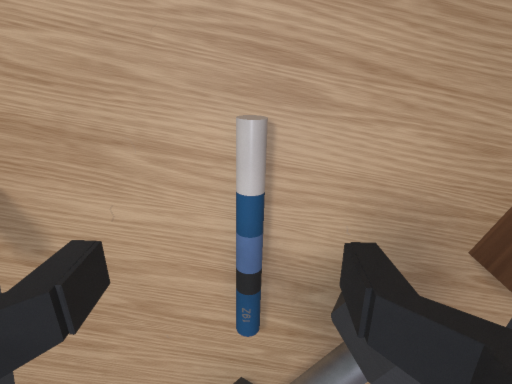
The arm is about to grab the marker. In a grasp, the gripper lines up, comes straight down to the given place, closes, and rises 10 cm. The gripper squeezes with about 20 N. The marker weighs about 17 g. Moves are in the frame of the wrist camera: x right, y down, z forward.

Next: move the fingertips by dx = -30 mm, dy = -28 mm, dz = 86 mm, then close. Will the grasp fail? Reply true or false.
true

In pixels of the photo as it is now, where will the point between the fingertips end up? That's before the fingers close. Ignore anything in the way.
(185, 177)

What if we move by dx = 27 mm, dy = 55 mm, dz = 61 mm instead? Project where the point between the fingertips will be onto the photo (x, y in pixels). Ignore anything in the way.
(294, 349)

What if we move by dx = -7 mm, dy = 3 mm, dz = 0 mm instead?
(198, 272)

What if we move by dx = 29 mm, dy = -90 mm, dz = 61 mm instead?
(297, 43)

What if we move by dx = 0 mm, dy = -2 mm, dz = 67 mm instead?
(237, 227)
